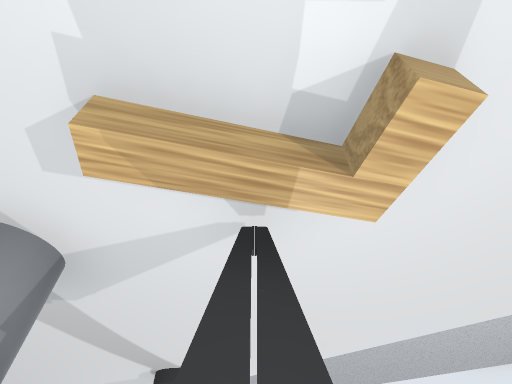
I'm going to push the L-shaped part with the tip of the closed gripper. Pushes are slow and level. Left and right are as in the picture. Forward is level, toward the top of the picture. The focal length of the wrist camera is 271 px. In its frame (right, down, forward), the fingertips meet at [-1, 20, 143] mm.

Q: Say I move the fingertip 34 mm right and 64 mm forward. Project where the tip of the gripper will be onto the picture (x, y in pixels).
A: [348, 121]

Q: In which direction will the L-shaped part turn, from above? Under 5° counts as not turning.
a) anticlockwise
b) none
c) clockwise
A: a
